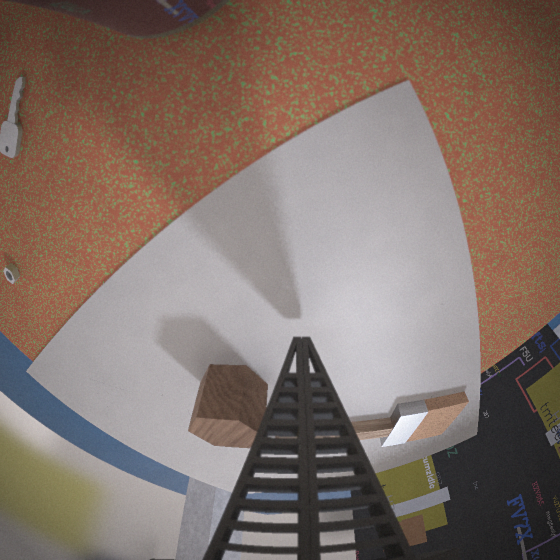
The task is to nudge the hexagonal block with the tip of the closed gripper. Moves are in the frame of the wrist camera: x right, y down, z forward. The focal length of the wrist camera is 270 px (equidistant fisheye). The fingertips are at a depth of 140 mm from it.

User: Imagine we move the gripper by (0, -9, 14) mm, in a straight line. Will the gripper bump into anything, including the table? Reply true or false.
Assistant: true

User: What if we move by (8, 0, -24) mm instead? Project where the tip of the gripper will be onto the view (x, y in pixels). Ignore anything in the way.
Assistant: (324, 351)

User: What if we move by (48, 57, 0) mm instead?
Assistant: (377, 426)
